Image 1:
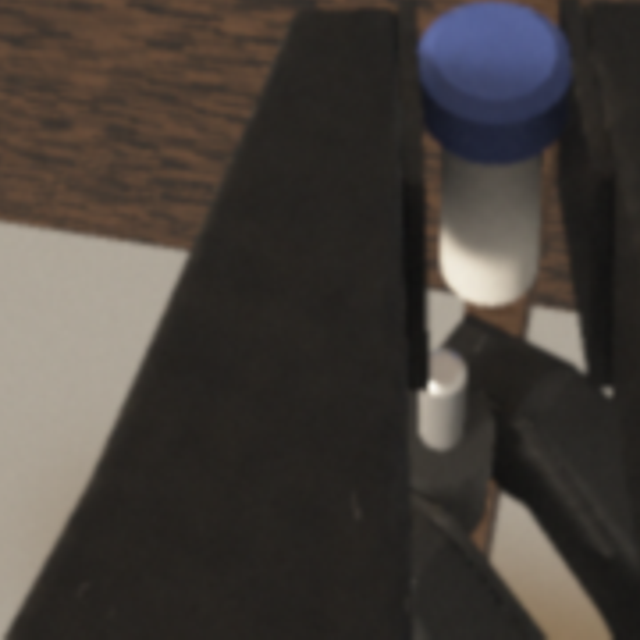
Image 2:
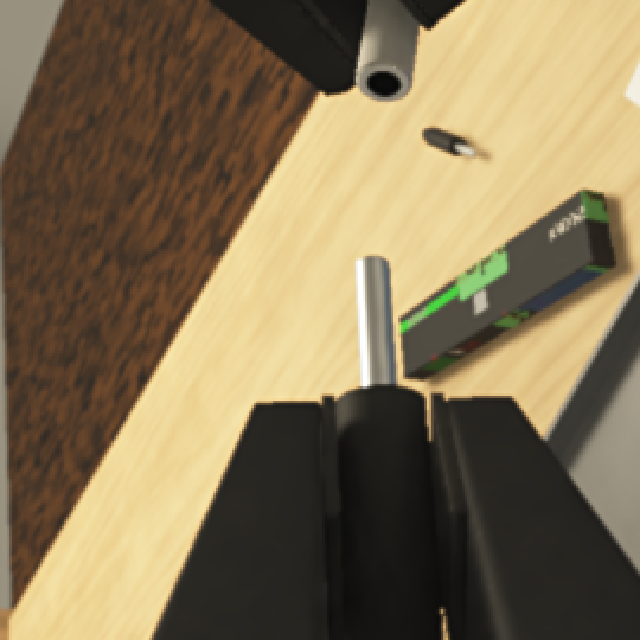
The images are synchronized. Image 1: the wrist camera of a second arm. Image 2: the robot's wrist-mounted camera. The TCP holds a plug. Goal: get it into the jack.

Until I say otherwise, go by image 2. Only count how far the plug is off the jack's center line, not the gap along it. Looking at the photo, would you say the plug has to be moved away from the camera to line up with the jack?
No
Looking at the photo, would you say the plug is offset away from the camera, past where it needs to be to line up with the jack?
Yes
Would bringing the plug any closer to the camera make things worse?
No
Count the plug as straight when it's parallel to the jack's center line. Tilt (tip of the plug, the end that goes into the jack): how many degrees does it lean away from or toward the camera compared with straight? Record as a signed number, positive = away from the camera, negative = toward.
-7°
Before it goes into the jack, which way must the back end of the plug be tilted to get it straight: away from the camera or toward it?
The back end must be tilted 7° toward the camera.
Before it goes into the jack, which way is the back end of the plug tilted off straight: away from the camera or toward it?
The back end is tilted 7° away from the camera.
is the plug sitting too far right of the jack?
yes
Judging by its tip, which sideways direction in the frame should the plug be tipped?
Right
